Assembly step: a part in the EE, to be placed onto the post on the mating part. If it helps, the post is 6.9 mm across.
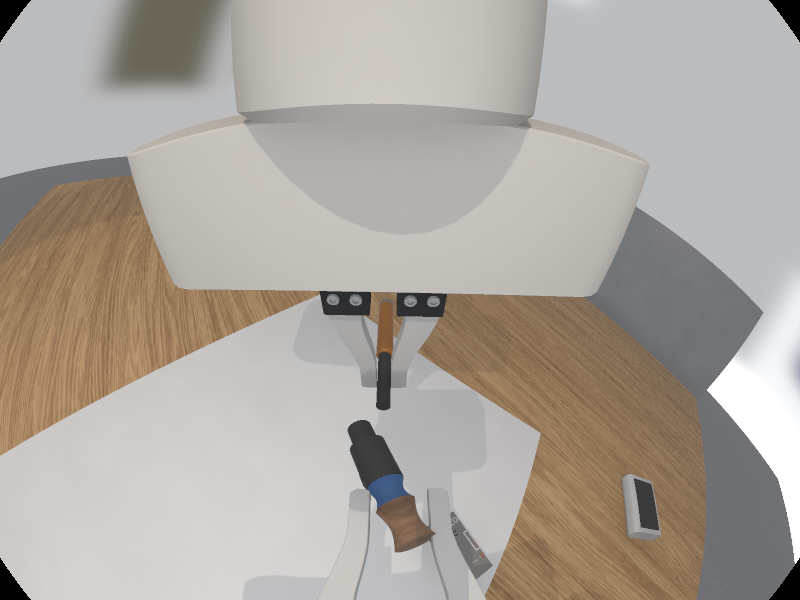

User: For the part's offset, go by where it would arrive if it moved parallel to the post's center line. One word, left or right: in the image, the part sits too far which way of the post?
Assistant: left
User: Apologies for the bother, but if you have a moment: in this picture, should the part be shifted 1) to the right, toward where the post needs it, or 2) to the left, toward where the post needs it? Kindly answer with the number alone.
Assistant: 1
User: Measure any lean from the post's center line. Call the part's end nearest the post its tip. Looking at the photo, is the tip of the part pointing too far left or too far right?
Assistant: It's pointing too far left.
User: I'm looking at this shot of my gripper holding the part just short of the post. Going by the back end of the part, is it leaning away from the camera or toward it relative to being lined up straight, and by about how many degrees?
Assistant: Toward the camera, 8°
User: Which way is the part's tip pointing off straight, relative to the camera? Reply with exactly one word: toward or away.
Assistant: away
